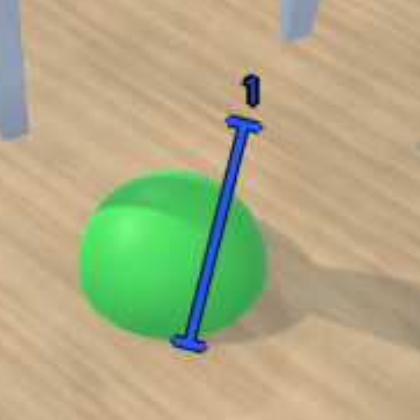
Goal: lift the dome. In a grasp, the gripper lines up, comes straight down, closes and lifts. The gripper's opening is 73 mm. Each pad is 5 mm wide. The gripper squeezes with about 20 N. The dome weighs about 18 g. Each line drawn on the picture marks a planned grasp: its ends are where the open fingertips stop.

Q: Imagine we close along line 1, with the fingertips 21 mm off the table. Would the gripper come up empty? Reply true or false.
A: true
